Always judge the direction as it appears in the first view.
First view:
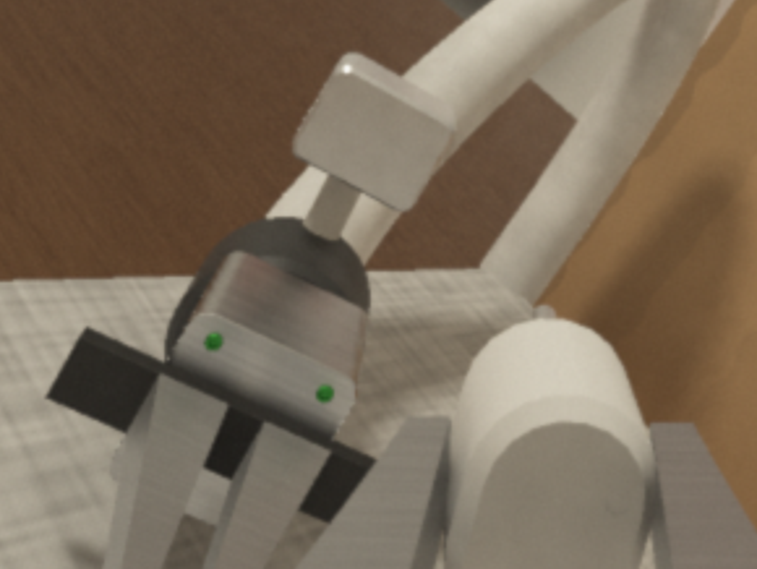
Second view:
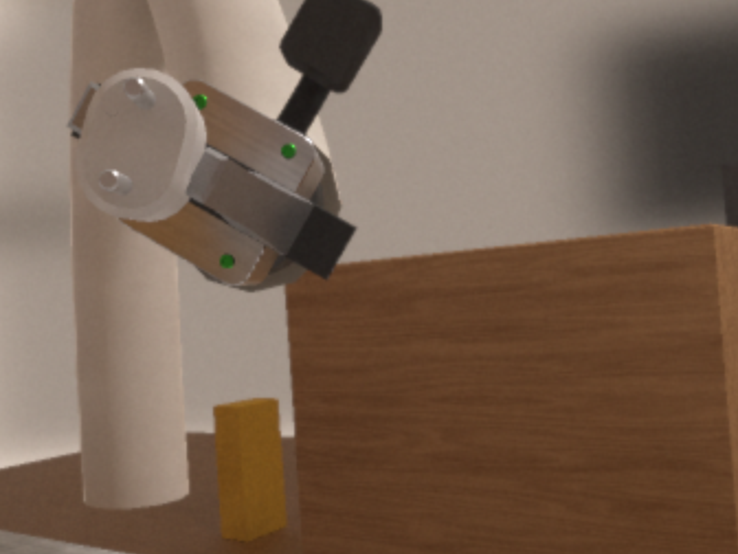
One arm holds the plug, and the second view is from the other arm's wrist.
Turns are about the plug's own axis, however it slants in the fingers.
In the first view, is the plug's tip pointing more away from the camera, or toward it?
away
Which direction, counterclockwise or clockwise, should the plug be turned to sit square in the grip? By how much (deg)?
counterclockwise, 14°
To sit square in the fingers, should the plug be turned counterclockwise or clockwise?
counterclockwise
